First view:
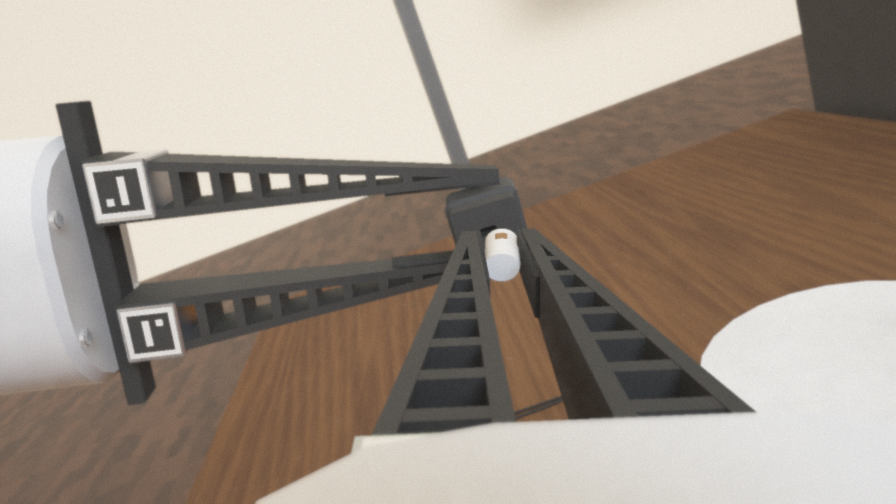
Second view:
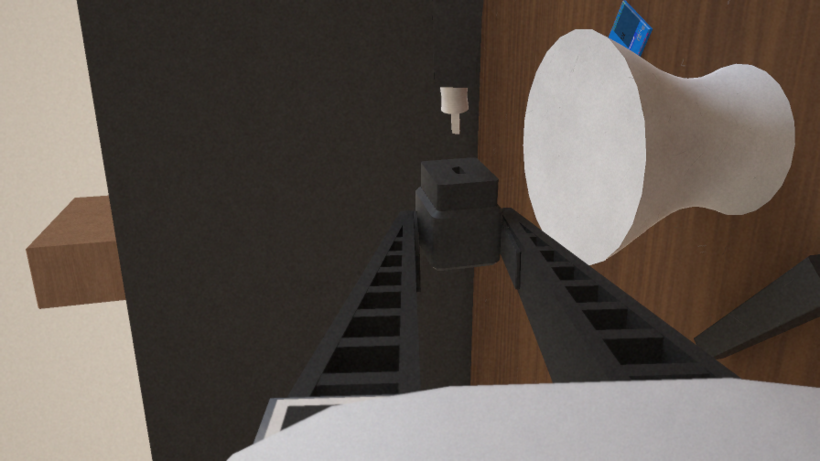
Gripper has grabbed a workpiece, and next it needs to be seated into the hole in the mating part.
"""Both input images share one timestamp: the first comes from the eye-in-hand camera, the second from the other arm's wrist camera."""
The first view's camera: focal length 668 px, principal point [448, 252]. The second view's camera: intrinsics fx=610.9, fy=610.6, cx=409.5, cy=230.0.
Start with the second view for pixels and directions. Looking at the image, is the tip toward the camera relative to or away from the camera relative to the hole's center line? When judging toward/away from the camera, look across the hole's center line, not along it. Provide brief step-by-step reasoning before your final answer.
The second view: tip at [455, 131], hole at [458, 170]
The first view: tip at [501, 237], hole at [488, 231]
Let g be the gap along the axis, d the offset away from the second view's camera, and s the offset to the right in the second view
s ≈ -0.9 mm
In the second view it looks 10.2 mm out along the axis: 0.95 g + 0.32 d = 10.2
In the first view it looks 3.2 mm across the axis (right is positive): 0.98 d - 0.19 s = 3.2
Solving: g = 9.7 mm, d = 3.1 mm
Answer: Away

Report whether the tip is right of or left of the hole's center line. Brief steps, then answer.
Tip at [455, 131], hole at [458, 170]
Gap along the axis ≈ 9.7 mm
Pushed straight in, it lands at [454, 166]
Its miss has a component of 3.4 px left
Scale that way ≈ 3.77 px/mm
Offset = 3.4 / 3.77 = 0.9 mm
Answer: Left

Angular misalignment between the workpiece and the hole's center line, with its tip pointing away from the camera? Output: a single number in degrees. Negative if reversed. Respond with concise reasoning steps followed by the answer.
If it were straight, the workpiece would be seen about 75° from end-on
It's seen about 71° from end-on
Its tail end leans 75 - 71 = 4° toward the camera, so its tip points away from the camera
Answer: 4

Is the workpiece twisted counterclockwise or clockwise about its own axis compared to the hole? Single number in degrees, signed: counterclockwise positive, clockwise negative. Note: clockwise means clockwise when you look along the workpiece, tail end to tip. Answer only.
-14

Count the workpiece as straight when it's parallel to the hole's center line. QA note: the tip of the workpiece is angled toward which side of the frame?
Right

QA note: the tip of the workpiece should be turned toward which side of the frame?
Left
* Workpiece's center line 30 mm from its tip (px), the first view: [501, 263]
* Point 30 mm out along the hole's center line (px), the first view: [494, 262]
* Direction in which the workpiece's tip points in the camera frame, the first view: [0.08, -0.23, 0.97]
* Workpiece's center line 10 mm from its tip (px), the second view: [454, 93]
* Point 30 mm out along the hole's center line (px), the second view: [461, 53]
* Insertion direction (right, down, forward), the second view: [0.01, 0.91, 0.41]
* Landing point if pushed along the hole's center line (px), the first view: [499, 228]
